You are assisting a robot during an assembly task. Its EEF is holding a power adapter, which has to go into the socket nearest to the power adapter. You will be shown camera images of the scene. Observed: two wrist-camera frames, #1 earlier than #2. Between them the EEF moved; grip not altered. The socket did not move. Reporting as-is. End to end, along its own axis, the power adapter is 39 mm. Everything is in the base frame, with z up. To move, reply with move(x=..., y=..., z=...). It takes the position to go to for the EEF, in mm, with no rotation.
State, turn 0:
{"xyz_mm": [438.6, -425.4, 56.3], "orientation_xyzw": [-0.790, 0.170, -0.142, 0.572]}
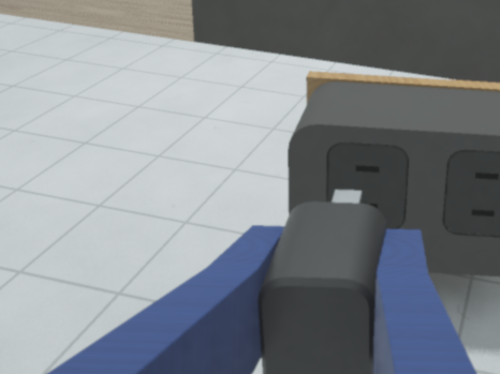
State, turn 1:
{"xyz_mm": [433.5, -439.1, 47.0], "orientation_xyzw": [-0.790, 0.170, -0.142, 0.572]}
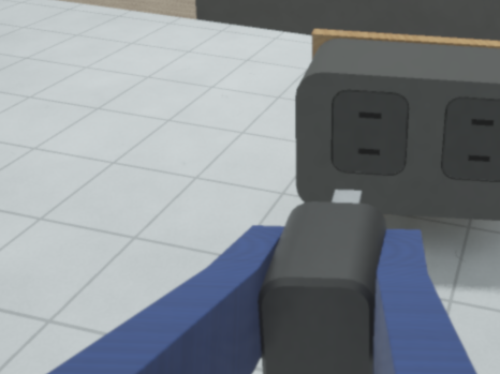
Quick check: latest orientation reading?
[-0.790, 0.170, -0.142, 0.572]

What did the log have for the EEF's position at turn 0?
[438.6, -425.4, 56.3]
